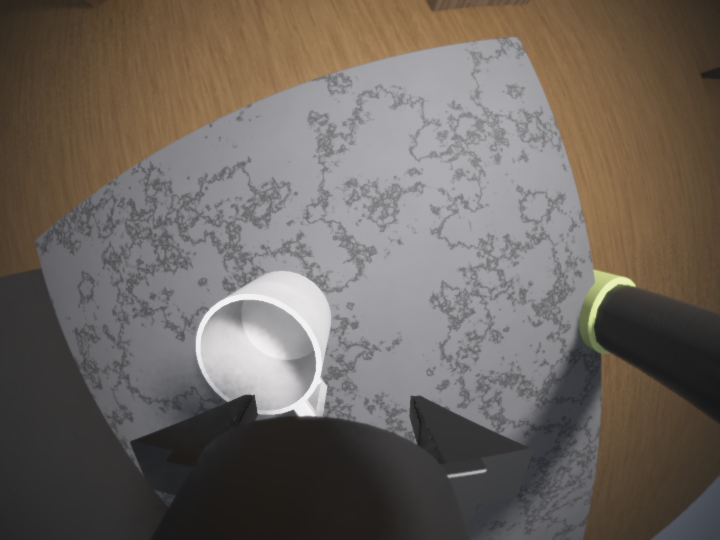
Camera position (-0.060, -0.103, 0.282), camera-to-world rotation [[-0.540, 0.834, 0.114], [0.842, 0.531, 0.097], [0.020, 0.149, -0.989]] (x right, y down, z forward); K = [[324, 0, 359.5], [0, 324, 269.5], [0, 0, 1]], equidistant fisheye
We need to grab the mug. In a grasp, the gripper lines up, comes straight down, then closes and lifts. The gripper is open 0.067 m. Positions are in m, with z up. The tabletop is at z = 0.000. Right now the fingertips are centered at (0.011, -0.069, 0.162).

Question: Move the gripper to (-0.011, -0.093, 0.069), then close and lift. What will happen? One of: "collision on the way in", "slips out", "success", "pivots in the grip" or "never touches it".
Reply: collision on the way in

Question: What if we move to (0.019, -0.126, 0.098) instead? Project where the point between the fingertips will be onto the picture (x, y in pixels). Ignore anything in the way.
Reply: (251, 313)

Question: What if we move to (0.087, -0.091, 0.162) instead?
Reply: (223, 479)
